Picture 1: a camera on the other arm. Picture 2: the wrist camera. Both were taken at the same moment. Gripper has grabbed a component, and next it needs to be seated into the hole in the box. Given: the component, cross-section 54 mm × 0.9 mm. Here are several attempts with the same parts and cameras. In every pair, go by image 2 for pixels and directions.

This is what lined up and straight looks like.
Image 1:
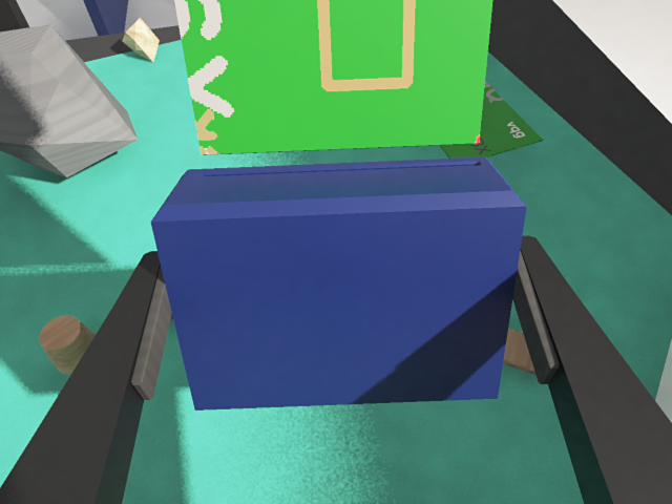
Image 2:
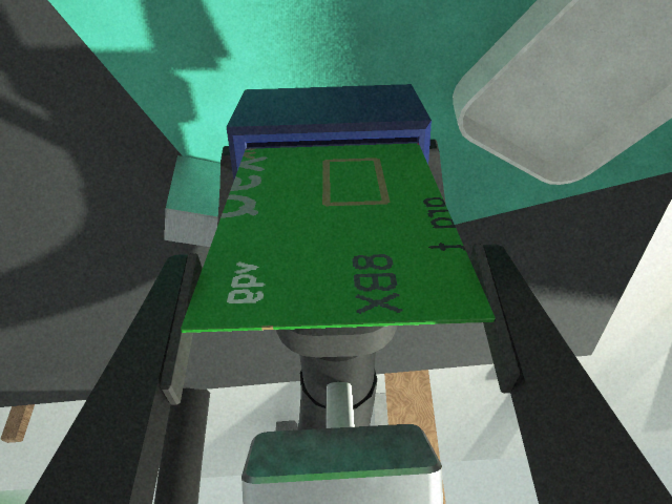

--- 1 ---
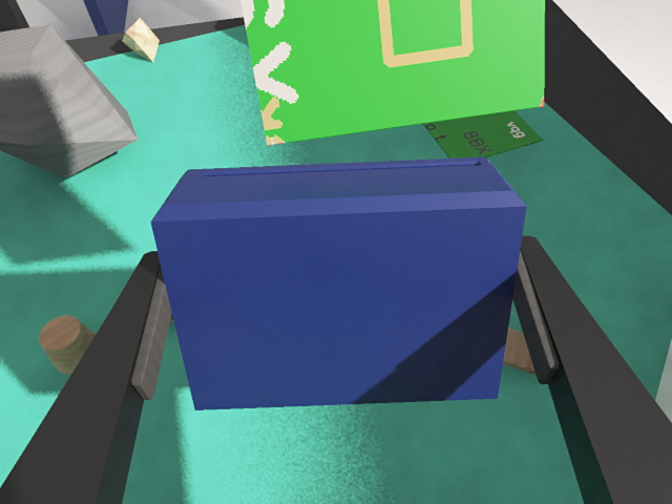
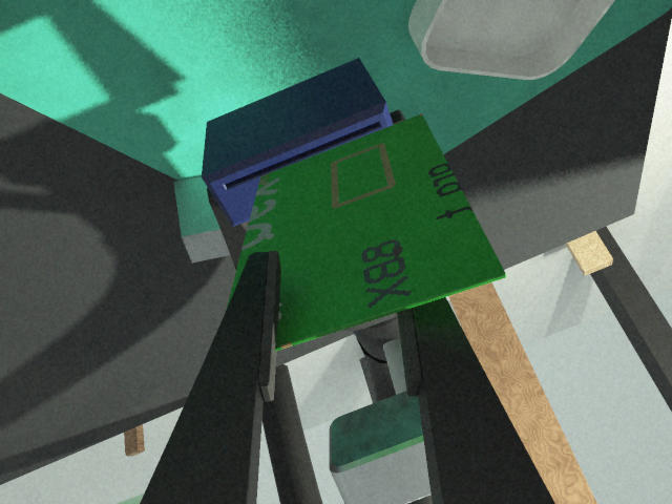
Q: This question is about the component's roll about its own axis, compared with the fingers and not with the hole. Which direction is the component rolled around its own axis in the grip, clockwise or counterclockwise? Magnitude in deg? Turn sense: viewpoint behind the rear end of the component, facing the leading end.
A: Counterclockwise, 20°

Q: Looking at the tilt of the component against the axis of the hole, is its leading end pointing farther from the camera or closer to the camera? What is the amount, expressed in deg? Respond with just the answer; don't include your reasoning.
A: Farther, 7°

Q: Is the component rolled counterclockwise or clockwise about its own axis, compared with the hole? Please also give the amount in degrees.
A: Counterclockwise, 1°

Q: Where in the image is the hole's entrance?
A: [301, 156]

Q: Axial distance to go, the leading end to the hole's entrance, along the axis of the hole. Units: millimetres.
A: 7.5 mm

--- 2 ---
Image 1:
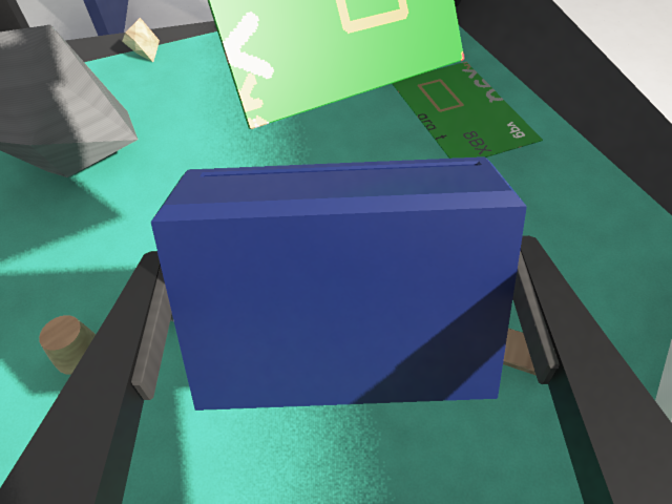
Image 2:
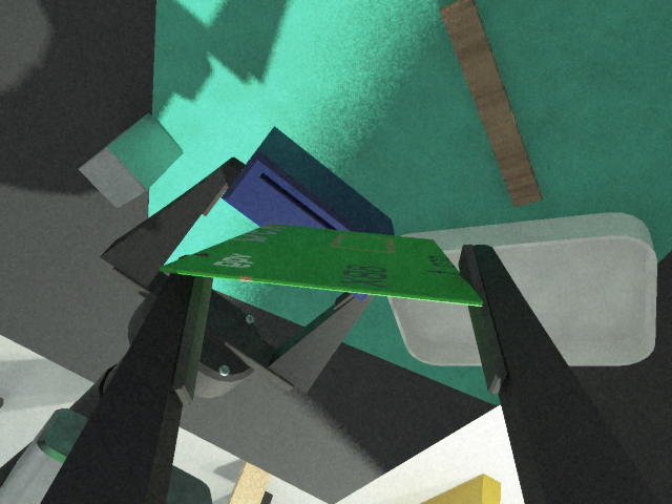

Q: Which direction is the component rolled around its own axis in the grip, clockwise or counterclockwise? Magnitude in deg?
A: Clockwise, 7°

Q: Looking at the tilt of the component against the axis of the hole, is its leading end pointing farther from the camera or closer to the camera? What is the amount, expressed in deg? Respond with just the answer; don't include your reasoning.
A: Farther, 15°

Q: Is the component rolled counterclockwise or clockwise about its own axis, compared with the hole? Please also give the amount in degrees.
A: Counterclockwise, 35°

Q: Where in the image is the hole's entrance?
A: [323, 222]

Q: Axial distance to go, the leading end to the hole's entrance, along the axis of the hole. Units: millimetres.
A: 13.4 mm

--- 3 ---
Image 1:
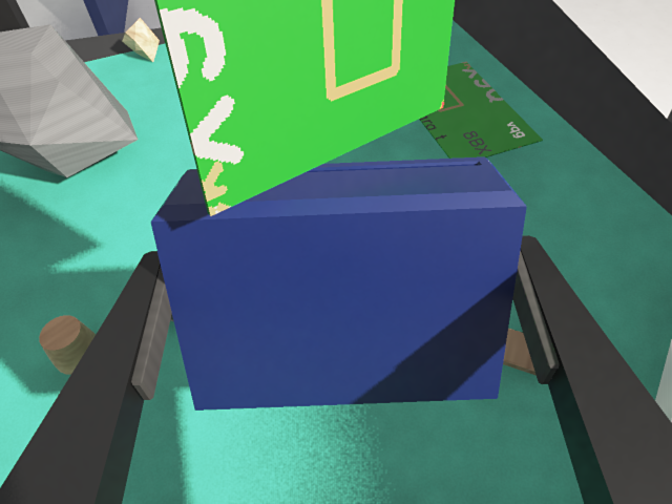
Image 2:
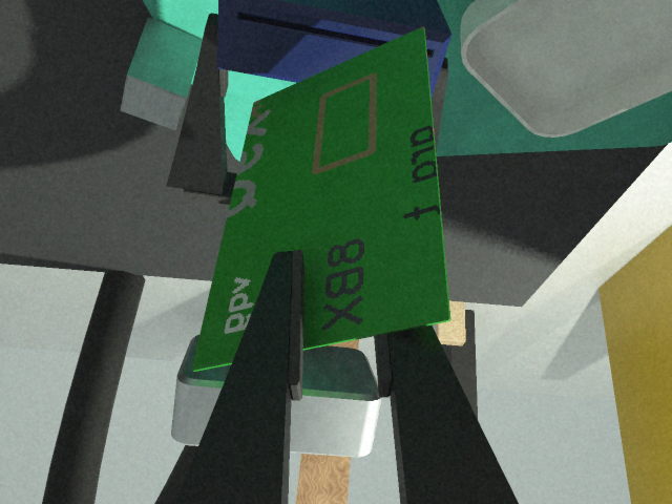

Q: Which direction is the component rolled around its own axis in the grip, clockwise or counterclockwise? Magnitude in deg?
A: Counterclockwise, 27°

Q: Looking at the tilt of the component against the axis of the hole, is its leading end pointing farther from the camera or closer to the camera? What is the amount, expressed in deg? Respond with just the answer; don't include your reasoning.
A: Closer, 12°

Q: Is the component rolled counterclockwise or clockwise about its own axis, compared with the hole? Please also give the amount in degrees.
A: Counterclockwise, 38°

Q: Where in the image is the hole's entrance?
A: [337, 35]

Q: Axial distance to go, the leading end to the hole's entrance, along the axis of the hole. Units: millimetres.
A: 5.3 mm

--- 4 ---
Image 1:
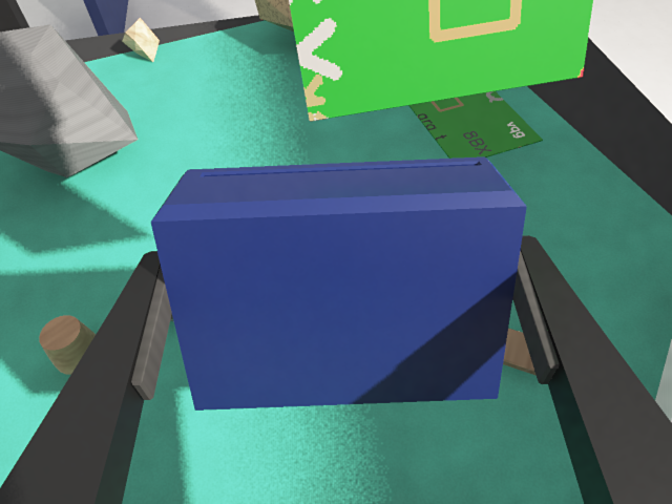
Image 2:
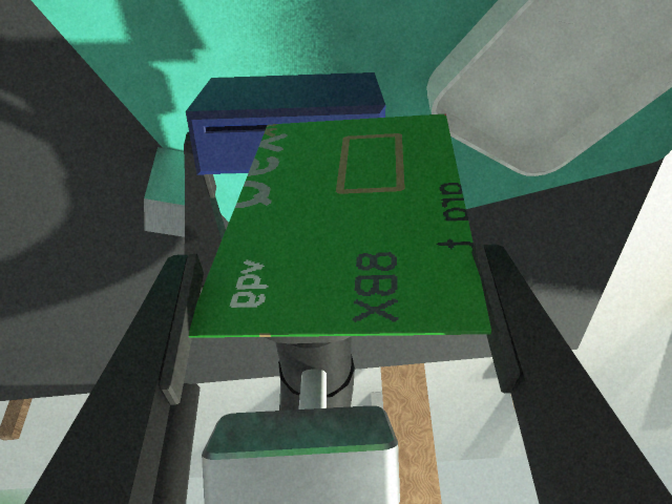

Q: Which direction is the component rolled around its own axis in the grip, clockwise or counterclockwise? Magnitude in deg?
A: Counterclockwise, 4°

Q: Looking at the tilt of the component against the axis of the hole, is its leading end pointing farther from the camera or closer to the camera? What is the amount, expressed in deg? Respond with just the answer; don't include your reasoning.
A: Closer, 8°

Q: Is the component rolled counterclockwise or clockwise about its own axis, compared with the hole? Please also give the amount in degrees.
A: Counterclockwise, 4°

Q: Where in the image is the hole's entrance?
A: [288, 126]

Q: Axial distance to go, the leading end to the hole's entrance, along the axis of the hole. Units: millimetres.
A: 11.6 mm

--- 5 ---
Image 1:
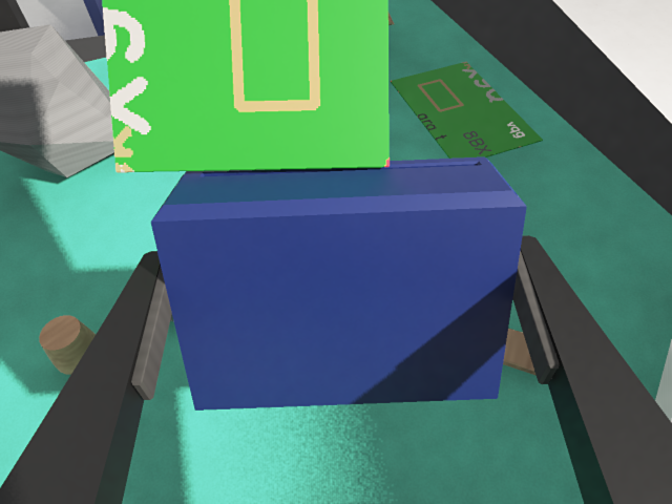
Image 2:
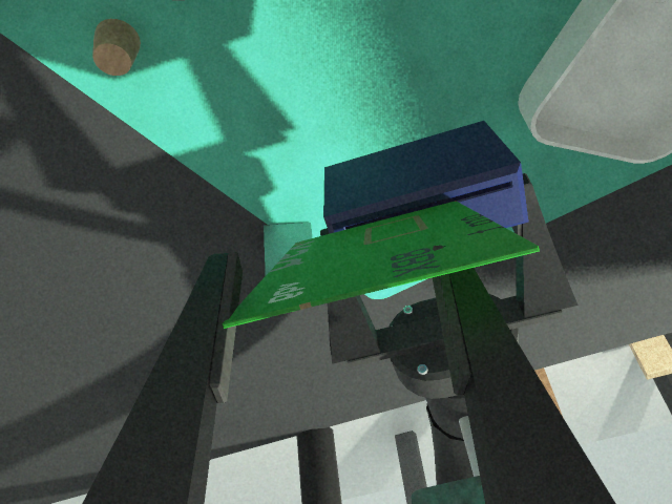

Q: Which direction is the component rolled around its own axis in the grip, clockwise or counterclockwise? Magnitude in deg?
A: Counterclockwise, 13°

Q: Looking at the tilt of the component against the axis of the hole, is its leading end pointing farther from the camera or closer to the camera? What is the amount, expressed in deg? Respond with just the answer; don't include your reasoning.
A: Farther, 21°

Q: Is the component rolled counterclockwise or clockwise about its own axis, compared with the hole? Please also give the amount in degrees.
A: Clockwise, 1°

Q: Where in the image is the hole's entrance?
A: [426, 207]

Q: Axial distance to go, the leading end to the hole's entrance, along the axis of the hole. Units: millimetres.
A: 0.6 mm
